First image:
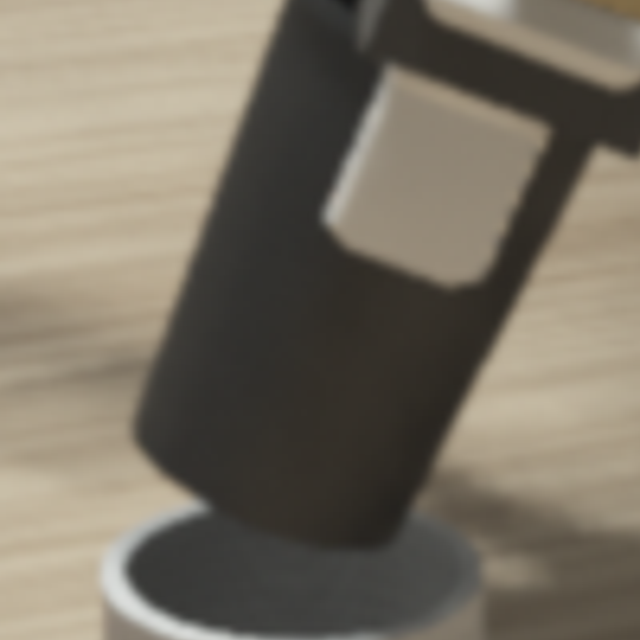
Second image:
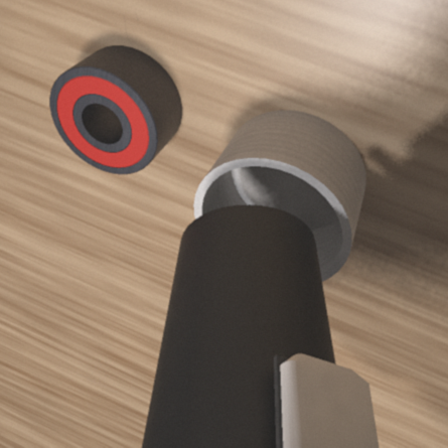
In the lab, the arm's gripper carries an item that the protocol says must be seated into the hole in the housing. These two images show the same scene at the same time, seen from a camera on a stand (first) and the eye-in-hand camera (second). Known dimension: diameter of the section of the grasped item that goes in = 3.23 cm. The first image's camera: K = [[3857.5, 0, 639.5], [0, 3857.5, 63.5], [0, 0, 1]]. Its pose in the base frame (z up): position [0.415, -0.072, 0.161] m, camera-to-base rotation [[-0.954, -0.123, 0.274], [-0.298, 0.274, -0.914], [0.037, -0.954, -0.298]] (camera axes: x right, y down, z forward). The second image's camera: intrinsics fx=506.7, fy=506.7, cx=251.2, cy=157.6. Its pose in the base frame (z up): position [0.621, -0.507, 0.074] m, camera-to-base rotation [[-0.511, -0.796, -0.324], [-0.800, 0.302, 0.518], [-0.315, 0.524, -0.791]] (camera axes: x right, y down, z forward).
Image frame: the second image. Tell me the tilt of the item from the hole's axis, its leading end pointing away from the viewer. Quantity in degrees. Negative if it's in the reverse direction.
-6.0
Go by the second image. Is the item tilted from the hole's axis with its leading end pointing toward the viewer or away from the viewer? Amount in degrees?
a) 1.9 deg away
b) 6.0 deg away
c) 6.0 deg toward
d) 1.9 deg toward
c
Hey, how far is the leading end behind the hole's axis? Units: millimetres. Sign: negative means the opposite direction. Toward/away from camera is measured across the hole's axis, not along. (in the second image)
-1.5
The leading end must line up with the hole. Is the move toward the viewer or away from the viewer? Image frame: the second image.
away
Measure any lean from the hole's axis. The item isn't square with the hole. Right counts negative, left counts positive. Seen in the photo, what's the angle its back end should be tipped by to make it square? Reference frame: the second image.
20.6°
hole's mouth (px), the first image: (293, 567)
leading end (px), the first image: (266, 474)
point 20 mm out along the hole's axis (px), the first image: (295, 400)
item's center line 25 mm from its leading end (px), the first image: (353, 276)
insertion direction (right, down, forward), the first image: [-0.04, 0.95, 0.30]
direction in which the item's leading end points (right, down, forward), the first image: [-0.40, 0.89, 0.23]
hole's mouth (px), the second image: (269, 227)
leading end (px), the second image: (248, 247)
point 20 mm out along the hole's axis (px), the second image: (244, 283)
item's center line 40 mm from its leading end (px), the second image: (246, 428)
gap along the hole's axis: 11.0 mm
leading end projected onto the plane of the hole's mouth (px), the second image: (261, 219)
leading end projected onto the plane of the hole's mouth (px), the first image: (266, 565)
